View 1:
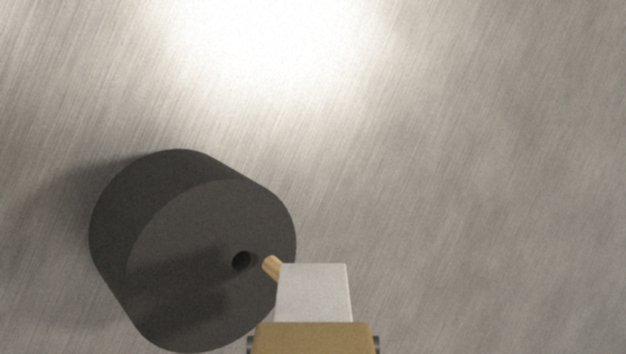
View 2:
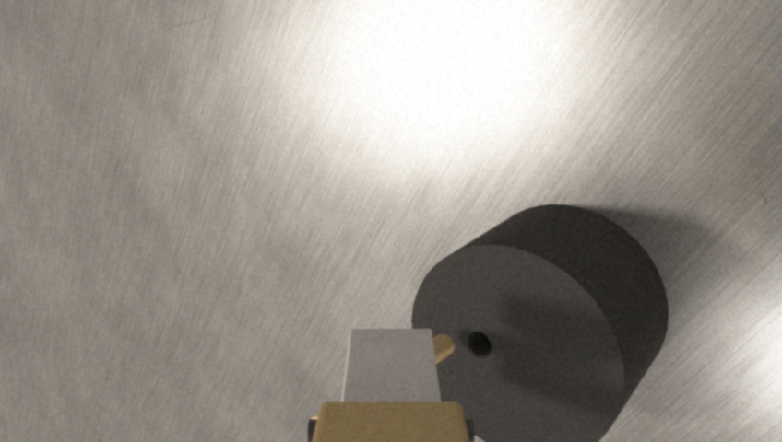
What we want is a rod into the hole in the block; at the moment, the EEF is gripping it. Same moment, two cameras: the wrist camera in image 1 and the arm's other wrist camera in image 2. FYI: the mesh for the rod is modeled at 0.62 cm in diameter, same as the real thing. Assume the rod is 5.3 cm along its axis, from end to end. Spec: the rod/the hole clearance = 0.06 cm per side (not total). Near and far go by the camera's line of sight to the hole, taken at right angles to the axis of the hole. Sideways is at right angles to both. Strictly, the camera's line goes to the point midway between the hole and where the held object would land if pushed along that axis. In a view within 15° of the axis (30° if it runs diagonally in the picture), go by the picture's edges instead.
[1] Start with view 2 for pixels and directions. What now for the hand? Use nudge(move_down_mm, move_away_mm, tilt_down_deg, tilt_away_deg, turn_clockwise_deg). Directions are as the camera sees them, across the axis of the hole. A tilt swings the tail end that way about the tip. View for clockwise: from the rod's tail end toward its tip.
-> nudge(6.0, -4.5, 3, 3, 0)
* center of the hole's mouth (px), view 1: (242, 261)
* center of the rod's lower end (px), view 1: (269, 263)
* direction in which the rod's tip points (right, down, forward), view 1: [-0.58, -0.35, 0.74]
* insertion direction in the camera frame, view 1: [-0.58, -0.28, 0.77]
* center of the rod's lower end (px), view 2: (444, 344)
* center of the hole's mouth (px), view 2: (478, 344)
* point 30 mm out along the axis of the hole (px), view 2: (420, 395)
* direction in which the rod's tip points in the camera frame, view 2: [0.58, -0.21, 0.79]
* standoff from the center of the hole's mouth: 0.006 m
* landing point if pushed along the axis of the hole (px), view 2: (455, 335)
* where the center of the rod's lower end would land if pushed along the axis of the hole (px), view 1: (260, 256)
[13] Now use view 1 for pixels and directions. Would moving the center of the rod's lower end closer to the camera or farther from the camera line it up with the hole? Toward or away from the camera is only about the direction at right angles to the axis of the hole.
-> closer
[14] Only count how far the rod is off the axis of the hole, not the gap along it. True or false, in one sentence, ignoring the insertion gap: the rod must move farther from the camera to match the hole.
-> False, it must not move farther from the camera.
